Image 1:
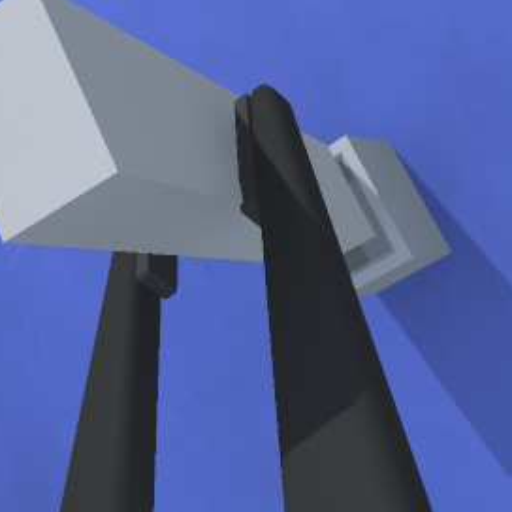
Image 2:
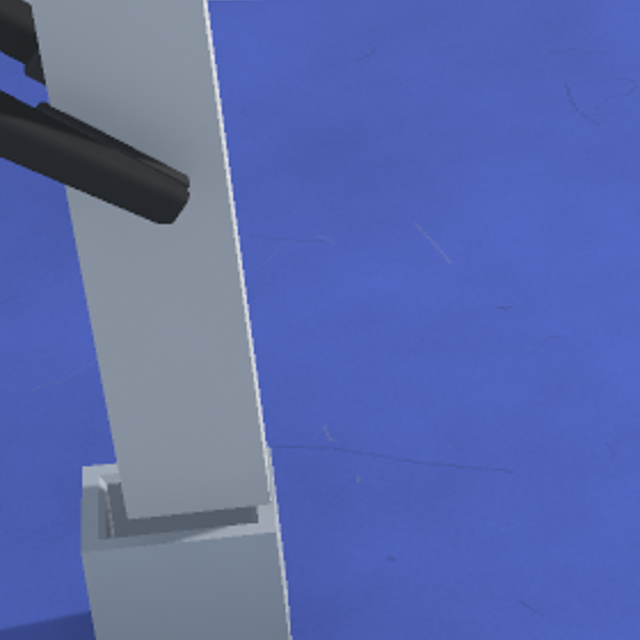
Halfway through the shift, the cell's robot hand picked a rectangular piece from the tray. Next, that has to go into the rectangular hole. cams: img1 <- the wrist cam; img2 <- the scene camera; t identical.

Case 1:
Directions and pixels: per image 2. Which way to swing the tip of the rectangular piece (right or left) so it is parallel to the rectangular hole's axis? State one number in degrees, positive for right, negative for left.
-1
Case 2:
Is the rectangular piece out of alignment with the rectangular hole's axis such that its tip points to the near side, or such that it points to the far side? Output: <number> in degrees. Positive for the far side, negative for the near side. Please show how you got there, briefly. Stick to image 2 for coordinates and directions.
If it were straight, the rectangular piece would be seen about 53° from end-on
It's seen about 43° from end-on
Its rear end leans 53 - 43 = 10° to the near side, so its tip points to the far side
Answer: +10
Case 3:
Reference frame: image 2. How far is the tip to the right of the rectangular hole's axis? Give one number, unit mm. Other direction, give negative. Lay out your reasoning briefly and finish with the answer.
Tip at [197, 479], rectangular hole at [177, 498]
Gap along the axis ≈ 3.1 mm
Pushed straight in, it lands at [199, 496]
Its miss has a component of 22.5 px right
Scale that way ≈ 6.9 px/mm
Offset = 22.5 / 6.9 = 3.3 mm
Answer: +3.3
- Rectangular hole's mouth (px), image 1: [337, 219]
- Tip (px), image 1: [323, 205]
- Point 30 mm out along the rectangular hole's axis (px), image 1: [272, 221]
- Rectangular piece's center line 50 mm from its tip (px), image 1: [239, 178]
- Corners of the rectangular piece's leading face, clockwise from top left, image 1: [274, 176], [327, 145], [376, 235], [320, 266]
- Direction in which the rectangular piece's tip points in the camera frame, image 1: [0.38, 0.15, 0.91]
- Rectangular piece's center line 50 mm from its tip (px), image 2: [156, 224]
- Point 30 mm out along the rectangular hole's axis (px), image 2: [152, 330]
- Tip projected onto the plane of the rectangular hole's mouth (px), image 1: [330, 205]
